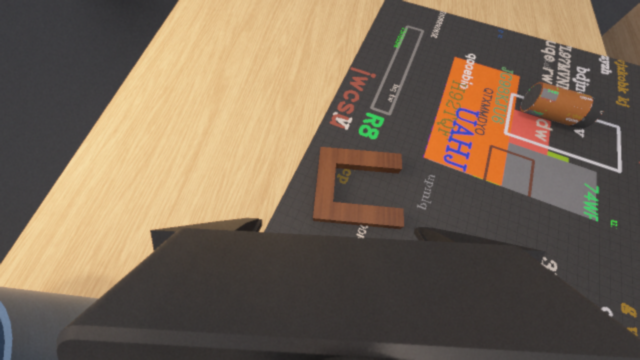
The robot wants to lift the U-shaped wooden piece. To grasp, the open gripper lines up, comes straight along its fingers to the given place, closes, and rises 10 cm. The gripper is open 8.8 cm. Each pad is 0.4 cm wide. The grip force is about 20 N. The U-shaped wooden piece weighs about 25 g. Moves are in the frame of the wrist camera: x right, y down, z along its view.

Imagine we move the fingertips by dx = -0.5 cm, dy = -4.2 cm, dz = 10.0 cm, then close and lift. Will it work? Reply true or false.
false

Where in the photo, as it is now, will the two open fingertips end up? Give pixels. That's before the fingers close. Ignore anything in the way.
(280, 162) and (370, 166)

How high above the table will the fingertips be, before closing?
1.7 cm
